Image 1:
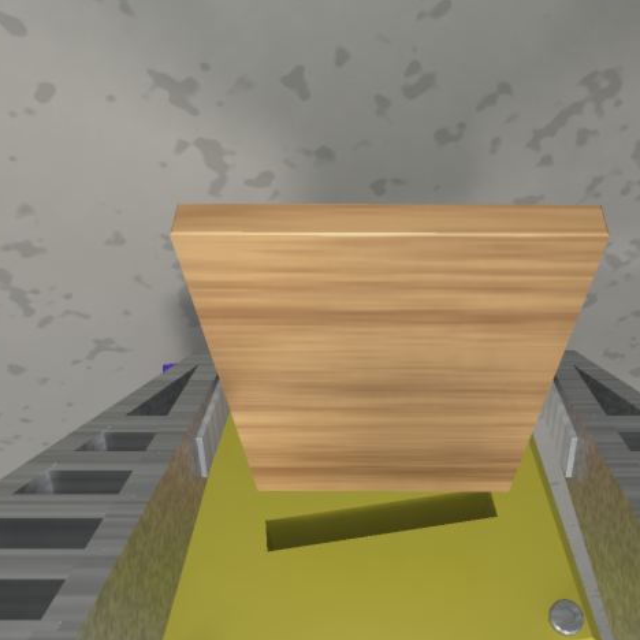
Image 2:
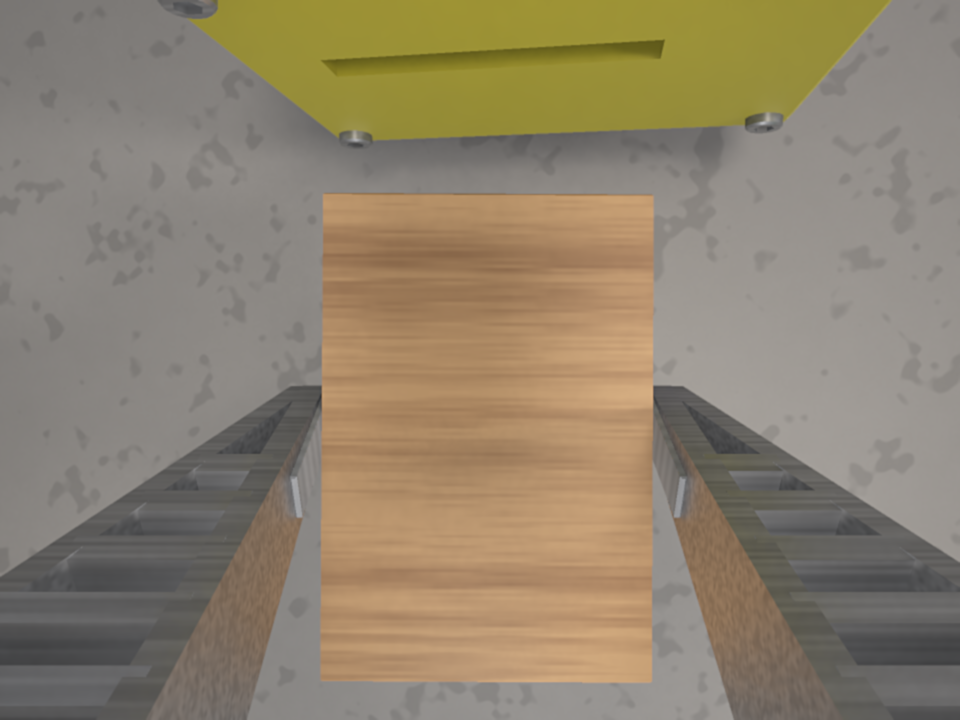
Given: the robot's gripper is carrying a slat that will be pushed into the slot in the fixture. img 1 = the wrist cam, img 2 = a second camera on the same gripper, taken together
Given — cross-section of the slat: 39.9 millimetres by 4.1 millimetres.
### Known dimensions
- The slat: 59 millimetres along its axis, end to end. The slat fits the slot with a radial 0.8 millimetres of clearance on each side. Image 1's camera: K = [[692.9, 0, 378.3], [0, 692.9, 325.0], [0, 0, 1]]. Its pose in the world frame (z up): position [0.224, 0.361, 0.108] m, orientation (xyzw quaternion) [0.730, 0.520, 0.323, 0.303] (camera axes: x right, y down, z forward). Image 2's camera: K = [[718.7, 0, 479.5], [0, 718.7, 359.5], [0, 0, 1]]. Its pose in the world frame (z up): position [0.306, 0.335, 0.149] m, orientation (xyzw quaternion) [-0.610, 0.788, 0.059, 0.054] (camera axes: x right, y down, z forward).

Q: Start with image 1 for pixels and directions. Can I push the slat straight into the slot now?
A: No. Roll the slat 9° counterclockwise, as seen from its rear end. Then push it straight in.
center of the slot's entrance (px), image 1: [381, 518]
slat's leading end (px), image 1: [383, 479]
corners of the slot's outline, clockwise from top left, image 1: [265, 520], [489, 487], [497, 516], [267, 551]
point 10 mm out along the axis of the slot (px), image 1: [382, 495]
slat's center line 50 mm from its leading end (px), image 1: [388, 280]
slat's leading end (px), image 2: [488, 197]
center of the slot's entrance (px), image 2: [489, 59]
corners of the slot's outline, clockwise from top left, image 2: [320, 60], [665, 39], [660, 58], [336, 76]
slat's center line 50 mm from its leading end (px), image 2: [486, 602]
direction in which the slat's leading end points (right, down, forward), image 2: [0.00, -1.00, 0.00]
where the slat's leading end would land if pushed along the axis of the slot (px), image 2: [488, 58]
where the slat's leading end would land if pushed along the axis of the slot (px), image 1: [382, 521]
